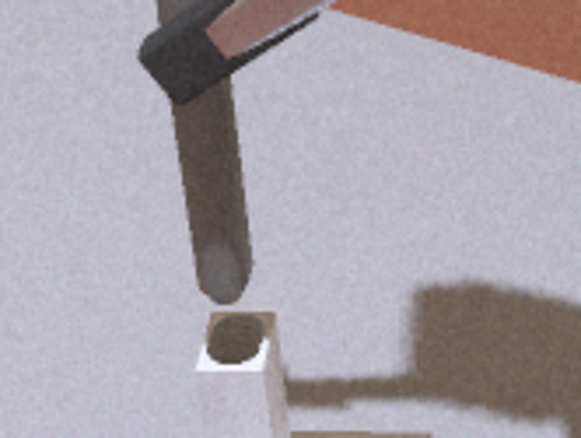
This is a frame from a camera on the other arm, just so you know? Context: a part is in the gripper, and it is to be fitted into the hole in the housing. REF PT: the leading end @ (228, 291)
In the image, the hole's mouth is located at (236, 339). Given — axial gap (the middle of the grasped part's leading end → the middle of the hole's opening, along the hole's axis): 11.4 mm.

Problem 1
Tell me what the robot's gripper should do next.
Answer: It's lined up and straight, so guide it straight in.
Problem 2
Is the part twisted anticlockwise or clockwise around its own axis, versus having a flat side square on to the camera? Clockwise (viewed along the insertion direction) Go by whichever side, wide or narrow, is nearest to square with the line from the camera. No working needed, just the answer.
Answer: clockwise
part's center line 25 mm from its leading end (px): (212, 175)
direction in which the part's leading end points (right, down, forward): [0.12, 0.81, 0.58]
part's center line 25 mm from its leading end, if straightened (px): (211, 175)
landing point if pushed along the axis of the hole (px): (235, 339)
